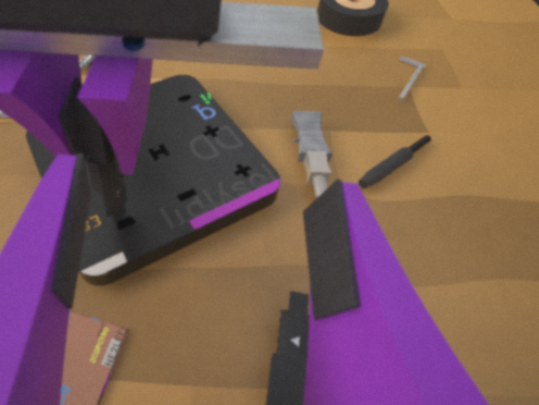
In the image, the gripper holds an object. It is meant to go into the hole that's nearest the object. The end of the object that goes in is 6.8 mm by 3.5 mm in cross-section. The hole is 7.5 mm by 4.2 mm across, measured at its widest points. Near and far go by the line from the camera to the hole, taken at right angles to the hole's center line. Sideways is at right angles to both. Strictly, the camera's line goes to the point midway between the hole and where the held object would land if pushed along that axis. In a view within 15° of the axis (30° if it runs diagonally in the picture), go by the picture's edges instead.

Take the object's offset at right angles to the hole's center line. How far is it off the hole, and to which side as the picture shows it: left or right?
2.1 mm to the left
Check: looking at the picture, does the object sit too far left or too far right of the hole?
Too far left
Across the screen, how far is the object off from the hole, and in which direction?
2.1 mm to the left
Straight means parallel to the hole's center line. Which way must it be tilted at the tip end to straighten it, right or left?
right
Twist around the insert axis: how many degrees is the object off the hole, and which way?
31°, counterclockwise
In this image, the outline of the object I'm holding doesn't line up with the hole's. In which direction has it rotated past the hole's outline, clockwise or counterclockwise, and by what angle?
Counterclockwise, 31°.
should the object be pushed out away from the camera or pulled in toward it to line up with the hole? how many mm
pulled in toward the camera, 2.1 mm
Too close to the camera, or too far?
Too far.
